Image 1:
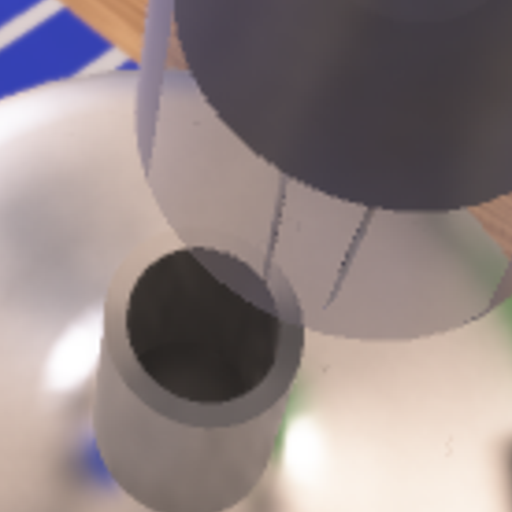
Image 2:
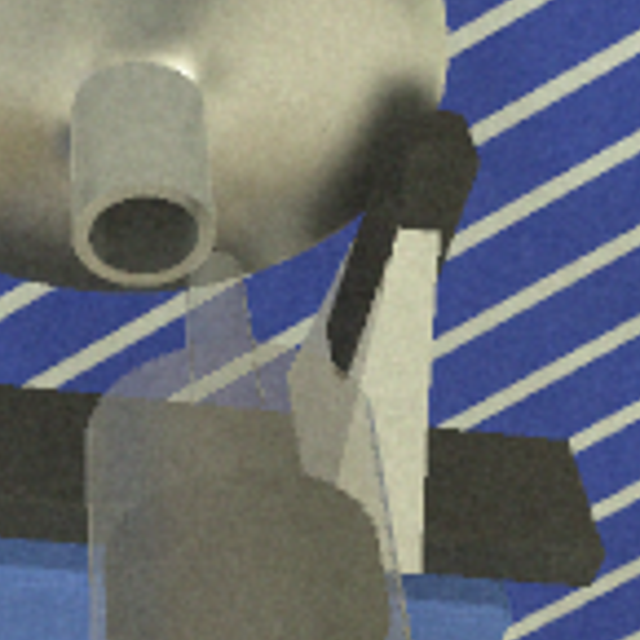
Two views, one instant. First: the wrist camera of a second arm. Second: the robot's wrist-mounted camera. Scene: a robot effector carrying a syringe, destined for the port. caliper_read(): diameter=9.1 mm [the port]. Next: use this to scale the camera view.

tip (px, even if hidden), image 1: (302, 275)
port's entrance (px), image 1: (203, 322)
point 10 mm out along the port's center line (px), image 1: (219, 247)
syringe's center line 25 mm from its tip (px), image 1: (372, 44)
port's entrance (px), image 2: (143, 236)
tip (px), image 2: (213, 271)
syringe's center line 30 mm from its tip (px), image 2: (244, 581)
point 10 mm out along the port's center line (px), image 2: (148, 326)
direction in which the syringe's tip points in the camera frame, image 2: [-0.05, -0.66, 0.75]
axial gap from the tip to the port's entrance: 4.2 mm
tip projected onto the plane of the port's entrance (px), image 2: (210, 235)
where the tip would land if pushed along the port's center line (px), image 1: (293, 305)
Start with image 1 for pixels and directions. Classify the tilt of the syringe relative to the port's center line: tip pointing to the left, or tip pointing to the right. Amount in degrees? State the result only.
0°
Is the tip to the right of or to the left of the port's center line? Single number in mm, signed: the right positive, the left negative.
4.8
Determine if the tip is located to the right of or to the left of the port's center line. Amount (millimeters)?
right, 4.8 mm
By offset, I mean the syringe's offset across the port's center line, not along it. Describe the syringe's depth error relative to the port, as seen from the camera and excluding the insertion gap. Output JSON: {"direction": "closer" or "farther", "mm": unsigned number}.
{"direction": "farther", "mm": 2.8}
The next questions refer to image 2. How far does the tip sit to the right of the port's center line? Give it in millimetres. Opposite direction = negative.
5.5
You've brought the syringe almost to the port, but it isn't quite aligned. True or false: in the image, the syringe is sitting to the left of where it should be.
False
